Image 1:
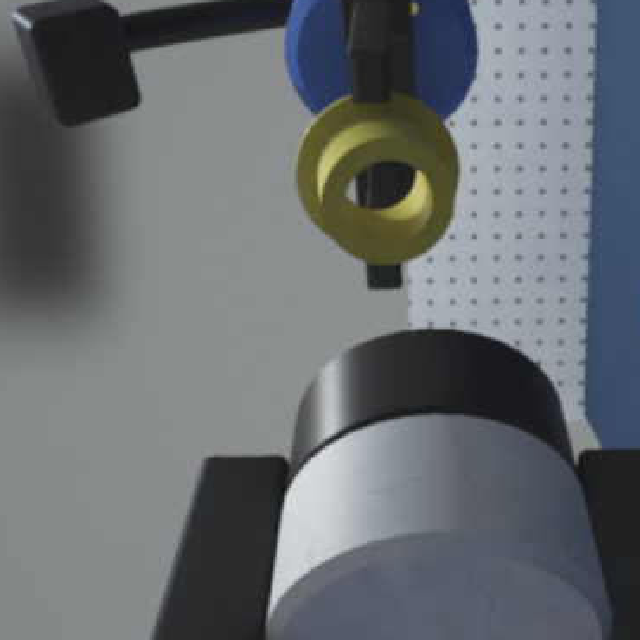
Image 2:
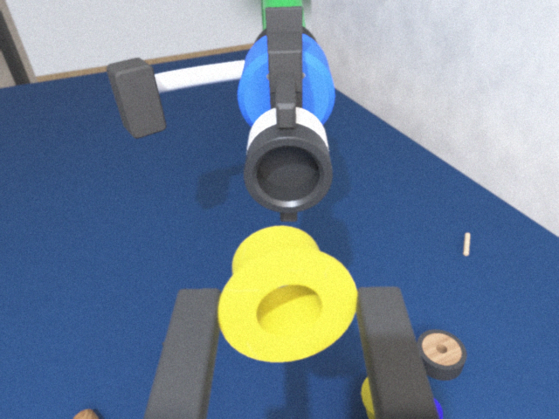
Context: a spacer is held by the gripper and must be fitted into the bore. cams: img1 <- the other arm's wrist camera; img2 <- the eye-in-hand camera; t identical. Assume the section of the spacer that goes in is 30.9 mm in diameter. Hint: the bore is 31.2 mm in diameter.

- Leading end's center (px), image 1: (389, 202)
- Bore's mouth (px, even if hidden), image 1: (430, 431)
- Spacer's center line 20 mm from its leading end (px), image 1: (379, 177)
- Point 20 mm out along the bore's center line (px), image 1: (426, 353)
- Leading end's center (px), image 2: (277, 264)
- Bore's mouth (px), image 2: (288, 177)
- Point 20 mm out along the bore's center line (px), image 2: (288, 201)
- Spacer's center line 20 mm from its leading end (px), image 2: (287, 302)
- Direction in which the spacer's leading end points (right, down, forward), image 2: [-0.16, -0.46, 0.87]
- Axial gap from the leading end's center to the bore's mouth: 68.6 mm
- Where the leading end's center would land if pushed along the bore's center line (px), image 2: (278, 165)
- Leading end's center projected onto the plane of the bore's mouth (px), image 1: (386, 414)
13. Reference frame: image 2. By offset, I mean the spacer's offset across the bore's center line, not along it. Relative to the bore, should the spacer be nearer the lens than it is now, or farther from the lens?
Farther
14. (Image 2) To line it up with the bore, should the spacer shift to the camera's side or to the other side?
the other side
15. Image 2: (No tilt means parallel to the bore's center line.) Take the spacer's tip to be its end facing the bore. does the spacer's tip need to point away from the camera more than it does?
no
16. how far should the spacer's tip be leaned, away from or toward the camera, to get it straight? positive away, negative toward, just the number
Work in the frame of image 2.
-7.8°
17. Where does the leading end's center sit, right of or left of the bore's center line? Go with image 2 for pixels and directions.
Left
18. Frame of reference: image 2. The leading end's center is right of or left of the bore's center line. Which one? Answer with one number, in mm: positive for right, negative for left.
-4.5
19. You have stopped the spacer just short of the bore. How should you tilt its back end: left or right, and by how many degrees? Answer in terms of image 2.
Left, 9.8°
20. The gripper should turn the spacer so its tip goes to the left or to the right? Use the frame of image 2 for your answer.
So the tip goes to the right.
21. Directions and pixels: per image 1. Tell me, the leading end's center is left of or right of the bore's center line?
Left
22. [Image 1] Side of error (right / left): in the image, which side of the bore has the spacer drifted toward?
Left
